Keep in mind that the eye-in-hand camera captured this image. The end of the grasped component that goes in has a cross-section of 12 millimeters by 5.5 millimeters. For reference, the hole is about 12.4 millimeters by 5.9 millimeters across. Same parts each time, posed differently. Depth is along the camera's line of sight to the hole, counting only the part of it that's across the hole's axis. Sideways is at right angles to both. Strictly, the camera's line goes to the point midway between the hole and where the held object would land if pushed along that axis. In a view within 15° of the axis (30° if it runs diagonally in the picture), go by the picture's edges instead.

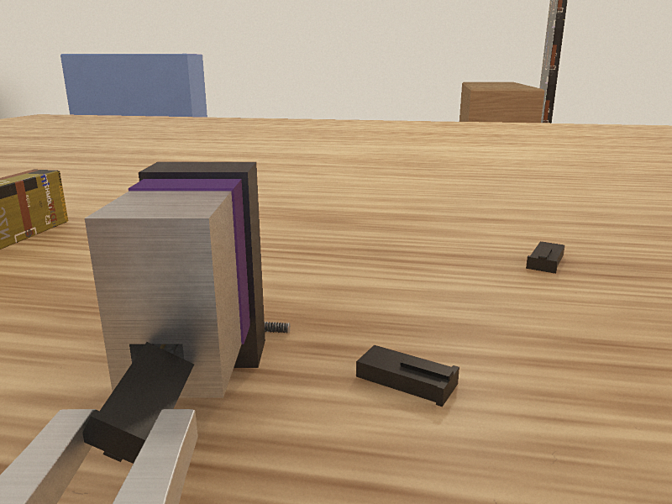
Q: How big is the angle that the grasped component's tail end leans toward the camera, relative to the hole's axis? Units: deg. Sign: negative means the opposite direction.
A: 0
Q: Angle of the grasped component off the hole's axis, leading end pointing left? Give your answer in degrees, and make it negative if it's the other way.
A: 0
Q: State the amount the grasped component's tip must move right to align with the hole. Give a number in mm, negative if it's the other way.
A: -3
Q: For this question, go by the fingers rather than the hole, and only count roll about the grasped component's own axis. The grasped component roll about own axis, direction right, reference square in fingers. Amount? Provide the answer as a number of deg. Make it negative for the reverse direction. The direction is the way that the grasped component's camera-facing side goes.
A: 30
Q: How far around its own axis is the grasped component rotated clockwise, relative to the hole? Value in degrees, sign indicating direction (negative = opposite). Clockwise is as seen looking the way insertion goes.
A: 30
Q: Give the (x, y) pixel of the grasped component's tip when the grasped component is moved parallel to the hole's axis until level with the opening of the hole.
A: [167, 359]

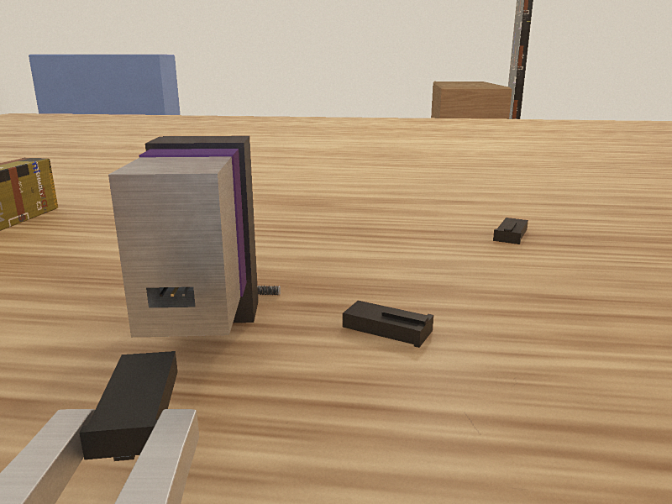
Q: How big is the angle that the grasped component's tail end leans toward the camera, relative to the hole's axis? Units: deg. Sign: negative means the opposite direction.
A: 3
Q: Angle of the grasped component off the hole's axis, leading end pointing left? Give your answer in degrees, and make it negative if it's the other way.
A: 4
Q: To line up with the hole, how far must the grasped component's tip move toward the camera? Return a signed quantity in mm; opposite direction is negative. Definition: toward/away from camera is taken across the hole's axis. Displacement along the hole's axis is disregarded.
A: 6
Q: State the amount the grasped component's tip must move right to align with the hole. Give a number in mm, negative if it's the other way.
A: -3
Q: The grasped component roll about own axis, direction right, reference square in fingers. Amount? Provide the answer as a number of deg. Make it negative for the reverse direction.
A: 0
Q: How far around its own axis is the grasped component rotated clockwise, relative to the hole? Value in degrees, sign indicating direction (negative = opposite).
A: 0
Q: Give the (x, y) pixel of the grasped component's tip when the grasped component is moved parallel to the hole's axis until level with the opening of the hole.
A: [172, 320]

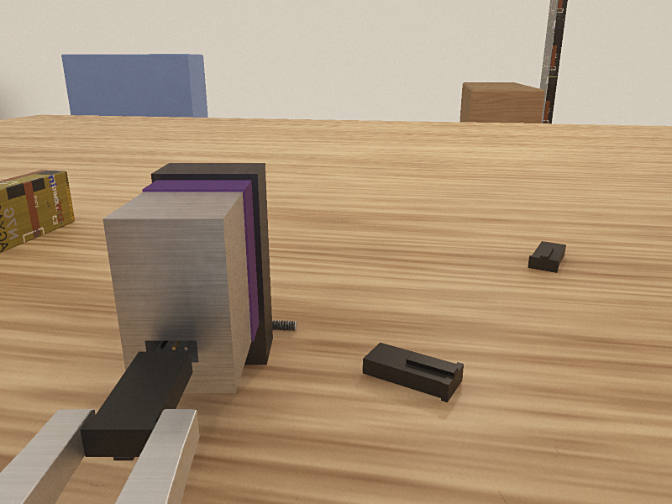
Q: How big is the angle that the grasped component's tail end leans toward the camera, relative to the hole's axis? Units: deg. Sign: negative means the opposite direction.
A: 0
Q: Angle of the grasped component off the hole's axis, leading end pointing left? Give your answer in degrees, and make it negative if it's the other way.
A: 0
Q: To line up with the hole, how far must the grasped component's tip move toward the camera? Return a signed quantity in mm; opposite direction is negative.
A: 0
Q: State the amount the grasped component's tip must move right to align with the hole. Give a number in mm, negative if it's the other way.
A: 0
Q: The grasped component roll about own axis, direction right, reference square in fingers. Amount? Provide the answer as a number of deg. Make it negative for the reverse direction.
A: 0
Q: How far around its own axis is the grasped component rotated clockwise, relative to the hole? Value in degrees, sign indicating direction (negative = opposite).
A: 0
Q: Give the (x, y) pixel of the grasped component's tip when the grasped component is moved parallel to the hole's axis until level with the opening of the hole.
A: [171, 351]

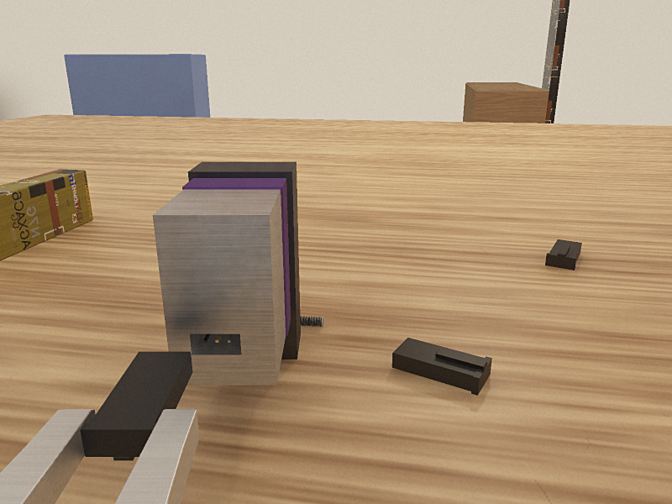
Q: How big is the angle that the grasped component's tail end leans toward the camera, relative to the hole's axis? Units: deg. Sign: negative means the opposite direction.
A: 0
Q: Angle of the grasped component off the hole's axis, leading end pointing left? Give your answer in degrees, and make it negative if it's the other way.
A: 0
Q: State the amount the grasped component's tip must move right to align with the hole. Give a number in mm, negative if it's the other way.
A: 9
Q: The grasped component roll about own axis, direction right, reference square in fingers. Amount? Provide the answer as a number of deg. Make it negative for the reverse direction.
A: 0
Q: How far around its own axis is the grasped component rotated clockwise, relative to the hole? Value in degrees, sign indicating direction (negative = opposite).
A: 0
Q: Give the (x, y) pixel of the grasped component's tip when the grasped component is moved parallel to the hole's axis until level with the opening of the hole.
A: [176, 343]

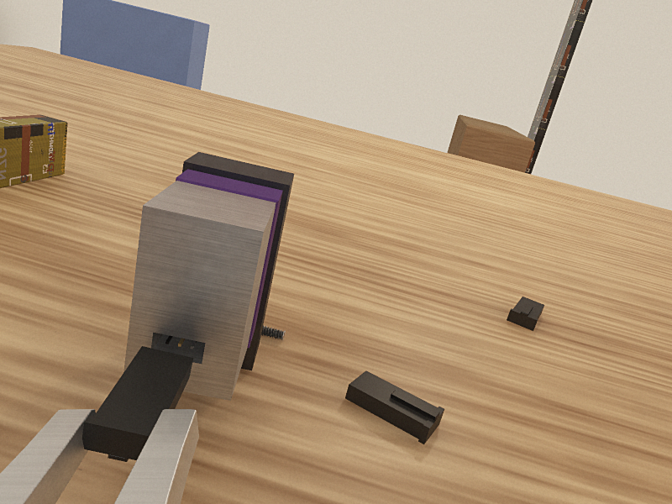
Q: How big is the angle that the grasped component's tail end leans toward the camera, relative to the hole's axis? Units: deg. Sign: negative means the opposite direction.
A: 0
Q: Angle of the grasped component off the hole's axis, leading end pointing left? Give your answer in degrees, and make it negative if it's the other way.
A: 0
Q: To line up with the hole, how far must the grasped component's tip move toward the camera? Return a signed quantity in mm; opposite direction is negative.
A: 2
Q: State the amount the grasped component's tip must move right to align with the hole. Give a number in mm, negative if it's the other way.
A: 1
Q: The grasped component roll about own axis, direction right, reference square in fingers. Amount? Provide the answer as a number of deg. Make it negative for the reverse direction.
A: 15
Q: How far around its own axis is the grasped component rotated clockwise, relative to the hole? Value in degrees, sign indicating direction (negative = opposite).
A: 2
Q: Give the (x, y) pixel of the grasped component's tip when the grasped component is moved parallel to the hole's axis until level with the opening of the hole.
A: [170, 354]

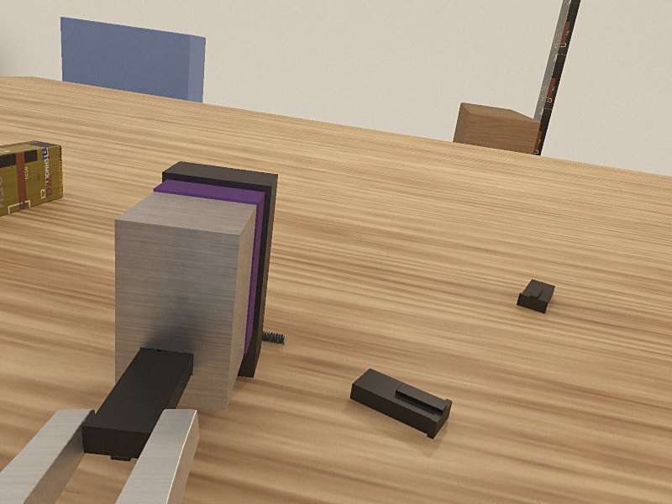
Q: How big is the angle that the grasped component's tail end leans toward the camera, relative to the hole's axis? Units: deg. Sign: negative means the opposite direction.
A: 0
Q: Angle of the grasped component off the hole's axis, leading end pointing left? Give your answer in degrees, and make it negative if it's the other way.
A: 0
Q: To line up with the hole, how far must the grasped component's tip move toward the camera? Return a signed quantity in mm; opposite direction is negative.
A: 0
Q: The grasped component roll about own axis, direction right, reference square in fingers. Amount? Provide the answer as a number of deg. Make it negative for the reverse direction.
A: 8
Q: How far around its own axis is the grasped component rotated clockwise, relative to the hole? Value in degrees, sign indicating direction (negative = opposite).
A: 0
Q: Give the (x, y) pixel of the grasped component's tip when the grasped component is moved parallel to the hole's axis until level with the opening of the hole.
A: [166, 361]

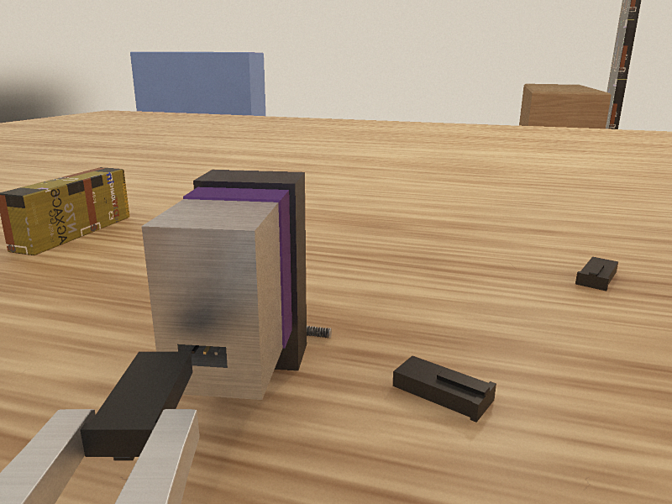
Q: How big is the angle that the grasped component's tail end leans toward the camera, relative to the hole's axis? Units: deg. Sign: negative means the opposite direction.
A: 4
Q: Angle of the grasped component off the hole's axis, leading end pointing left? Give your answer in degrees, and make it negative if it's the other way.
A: 5
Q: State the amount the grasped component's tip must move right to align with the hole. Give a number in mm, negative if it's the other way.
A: 6
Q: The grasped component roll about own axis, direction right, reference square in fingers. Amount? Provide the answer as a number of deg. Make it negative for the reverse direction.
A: 0
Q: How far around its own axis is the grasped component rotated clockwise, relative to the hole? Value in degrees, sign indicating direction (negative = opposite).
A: 0
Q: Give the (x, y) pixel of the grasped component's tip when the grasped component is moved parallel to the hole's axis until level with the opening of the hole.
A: [179, 343]

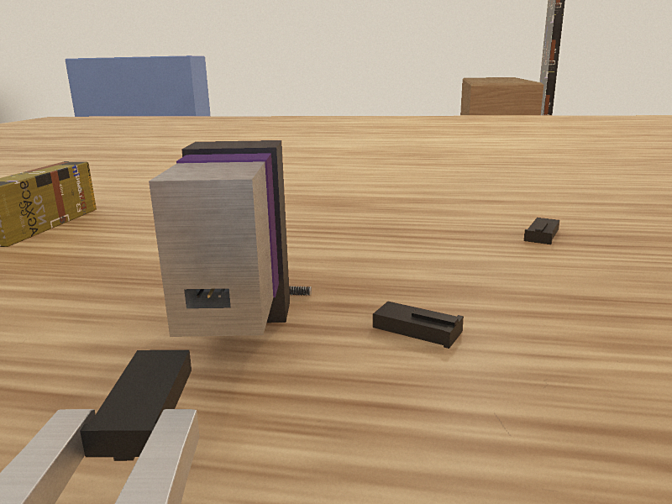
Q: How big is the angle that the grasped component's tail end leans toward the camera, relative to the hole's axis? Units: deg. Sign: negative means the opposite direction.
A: -1
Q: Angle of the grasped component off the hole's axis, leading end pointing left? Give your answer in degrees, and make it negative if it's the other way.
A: 1
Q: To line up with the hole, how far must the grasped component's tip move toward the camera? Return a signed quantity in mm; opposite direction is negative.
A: 5
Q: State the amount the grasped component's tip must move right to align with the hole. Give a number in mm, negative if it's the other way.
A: 2
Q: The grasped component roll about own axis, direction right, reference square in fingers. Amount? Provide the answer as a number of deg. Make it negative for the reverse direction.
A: 0
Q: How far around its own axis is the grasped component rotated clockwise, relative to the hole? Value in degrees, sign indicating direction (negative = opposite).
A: 1
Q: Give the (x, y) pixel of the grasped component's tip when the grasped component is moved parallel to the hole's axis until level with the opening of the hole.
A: [193, 310]
